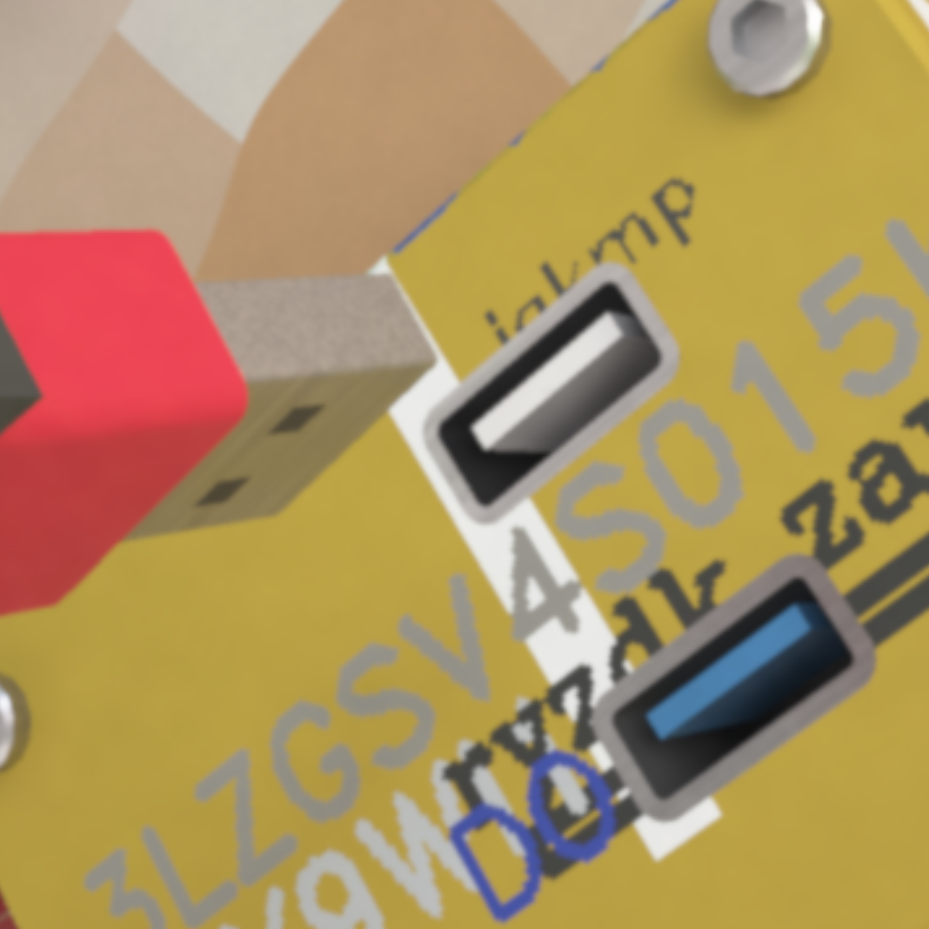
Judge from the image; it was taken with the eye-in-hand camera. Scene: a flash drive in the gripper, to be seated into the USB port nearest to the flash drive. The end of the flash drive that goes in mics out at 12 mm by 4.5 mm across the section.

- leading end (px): (333, 397)
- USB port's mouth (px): (546, 395)
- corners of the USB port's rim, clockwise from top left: (432, 428), (612, 275), (668, 360), (483, 513)
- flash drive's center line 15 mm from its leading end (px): (46, 430)
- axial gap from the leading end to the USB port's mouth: 1.91 cm
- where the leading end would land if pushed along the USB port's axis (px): (559, 413)
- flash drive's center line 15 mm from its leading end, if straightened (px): (89, 379)
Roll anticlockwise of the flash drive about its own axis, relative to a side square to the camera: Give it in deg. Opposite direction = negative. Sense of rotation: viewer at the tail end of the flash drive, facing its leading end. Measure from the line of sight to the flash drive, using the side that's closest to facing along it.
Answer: +29
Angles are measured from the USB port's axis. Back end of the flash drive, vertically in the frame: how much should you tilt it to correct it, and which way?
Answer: 8°, up
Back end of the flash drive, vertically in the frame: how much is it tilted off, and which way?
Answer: 8°, down
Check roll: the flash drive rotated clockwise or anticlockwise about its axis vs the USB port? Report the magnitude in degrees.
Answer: clockwise, 2°
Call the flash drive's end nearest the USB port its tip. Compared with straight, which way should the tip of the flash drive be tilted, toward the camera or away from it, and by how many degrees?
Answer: Away from the camera, 8°
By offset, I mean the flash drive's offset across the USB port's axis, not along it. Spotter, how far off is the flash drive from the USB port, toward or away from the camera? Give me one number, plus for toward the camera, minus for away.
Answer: +0.8 mm
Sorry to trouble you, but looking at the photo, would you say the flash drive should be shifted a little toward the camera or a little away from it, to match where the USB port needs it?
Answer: away
